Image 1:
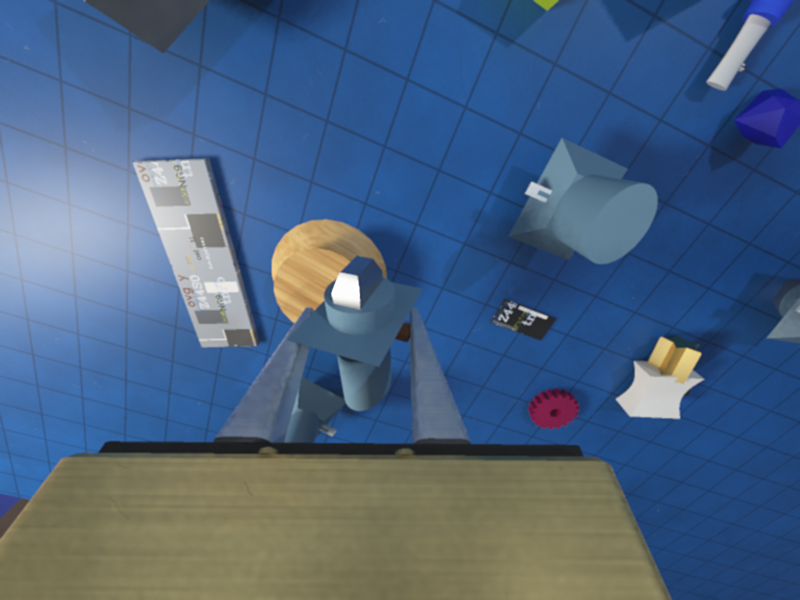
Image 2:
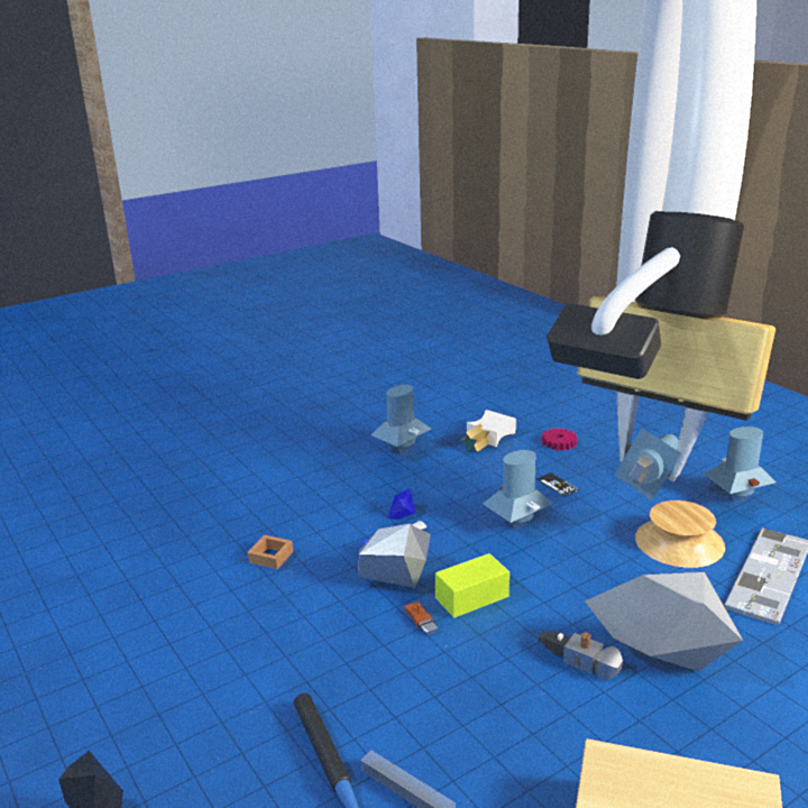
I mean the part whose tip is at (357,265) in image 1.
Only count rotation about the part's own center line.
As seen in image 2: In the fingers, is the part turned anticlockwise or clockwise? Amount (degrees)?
clockwise, 20 degrees
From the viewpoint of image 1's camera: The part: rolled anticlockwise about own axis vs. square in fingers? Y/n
no
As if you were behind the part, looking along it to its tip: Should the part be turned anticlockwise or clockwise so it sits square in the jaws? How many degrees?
clockwise, 20 degrees
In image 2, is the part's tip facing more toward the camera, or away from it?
toward
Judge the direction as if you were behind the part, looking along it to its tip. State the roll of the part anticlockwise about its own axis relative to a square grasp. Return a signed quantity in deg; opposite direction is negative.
+20
